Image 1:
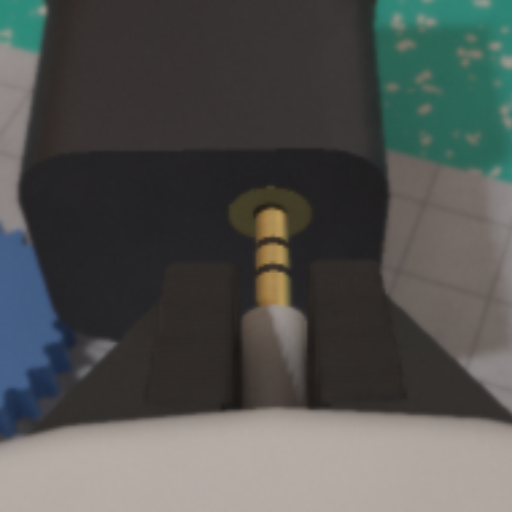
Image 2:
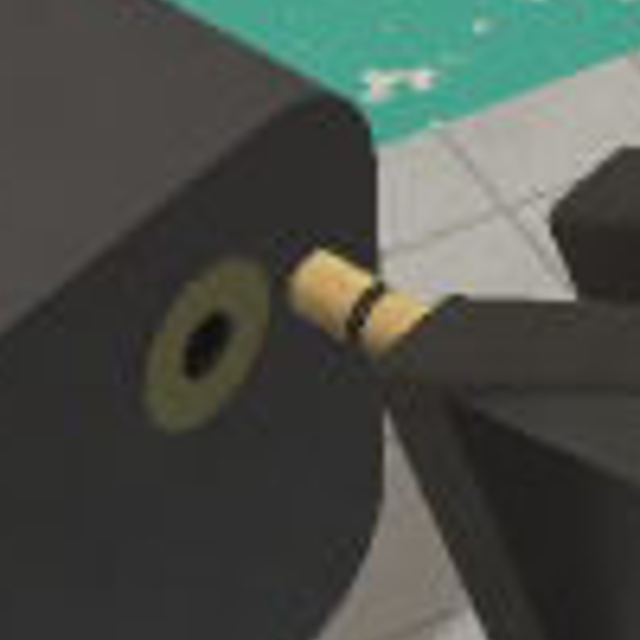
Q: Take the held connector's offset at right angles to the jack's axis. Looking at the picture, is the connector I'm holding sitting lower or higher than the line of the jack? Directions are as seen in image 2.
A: higher

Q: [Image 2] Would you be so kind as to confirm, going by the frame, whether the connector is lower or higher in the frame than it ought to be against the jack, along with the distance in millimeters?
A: Higher, 6 mm

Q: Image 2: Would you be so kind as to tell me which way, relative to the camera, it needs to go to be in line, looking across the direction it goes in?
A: Away from the camera
